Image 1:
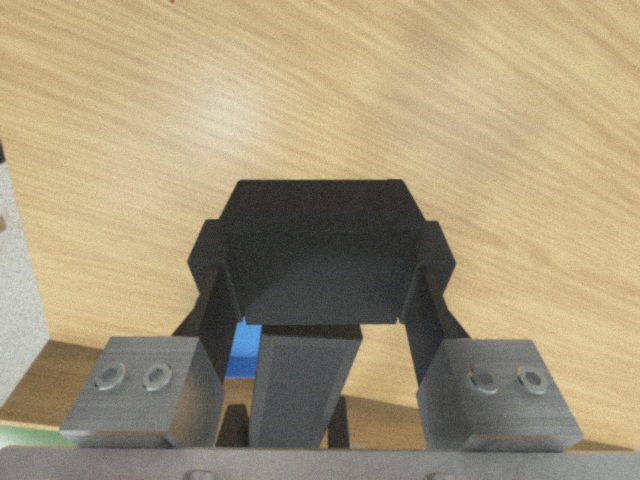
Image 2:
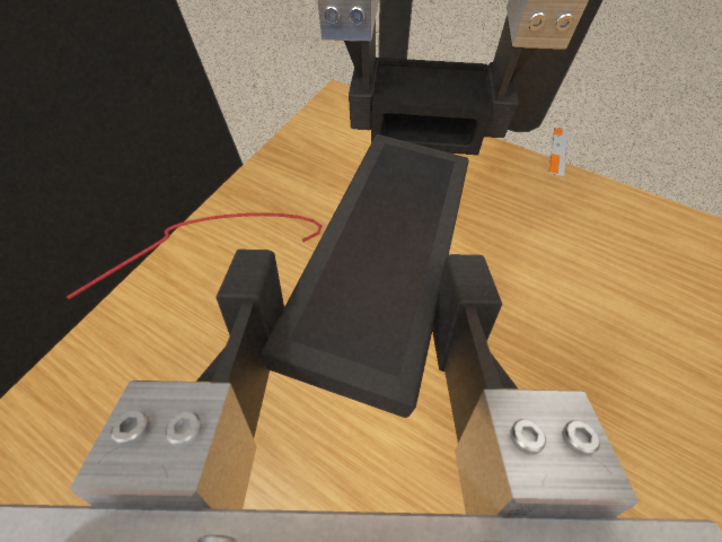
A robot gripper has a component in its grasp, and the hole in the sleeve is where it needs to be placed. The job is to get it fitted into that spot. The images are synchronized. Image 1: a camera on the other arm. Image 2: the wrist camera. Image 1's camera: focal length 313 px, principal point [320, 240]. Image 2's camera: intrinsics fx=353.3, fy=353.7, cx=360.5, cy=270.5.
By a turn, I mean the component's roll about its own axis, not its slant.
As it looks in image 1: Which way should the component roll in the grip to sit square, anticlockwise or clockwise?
clockwise
